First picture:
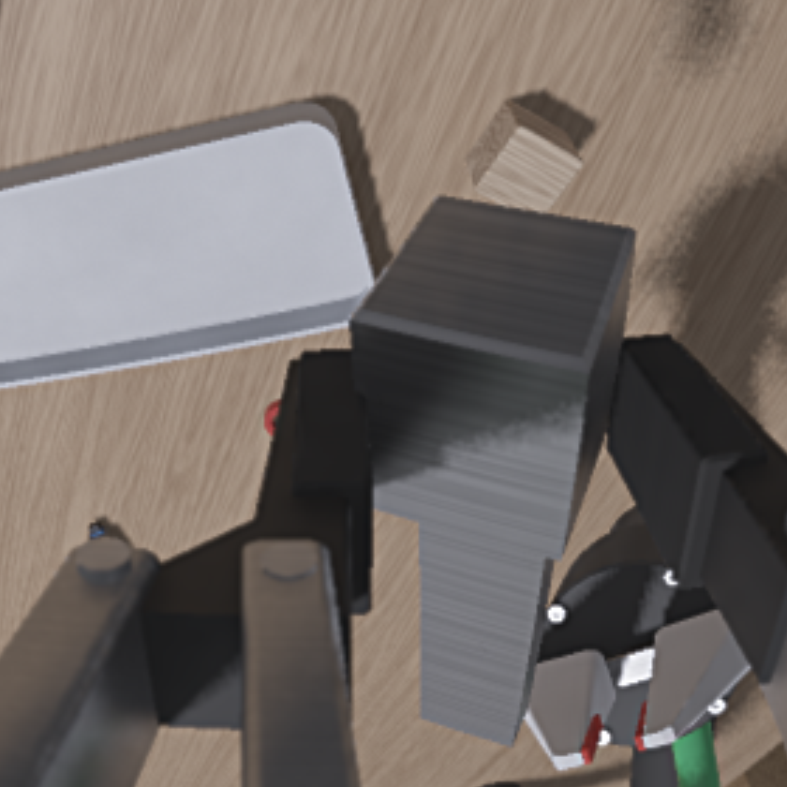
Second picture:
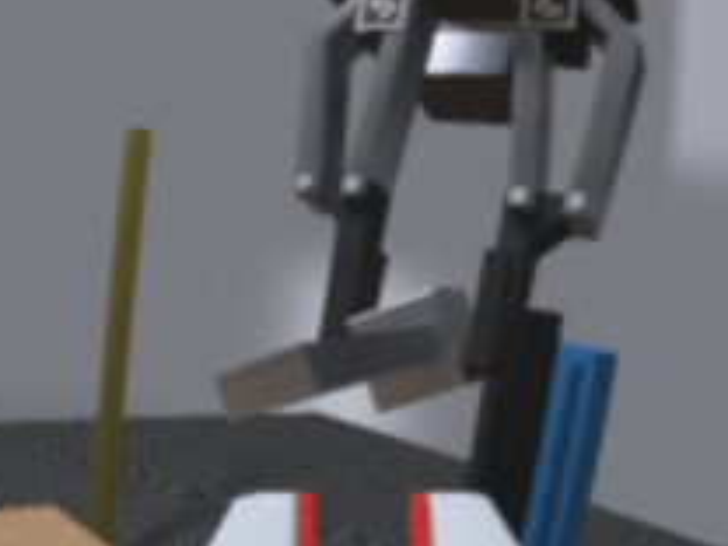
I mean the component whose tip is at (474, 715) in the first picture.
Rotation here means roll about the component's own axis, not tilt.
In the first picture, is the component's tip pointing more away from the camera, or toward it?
Away
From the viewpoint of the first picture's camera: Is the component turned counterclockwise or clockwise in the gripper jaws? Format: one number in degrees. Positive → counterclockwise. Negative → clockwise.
-27
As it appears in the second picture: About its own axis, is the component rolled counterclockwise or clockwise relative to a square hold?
Counterclockwise
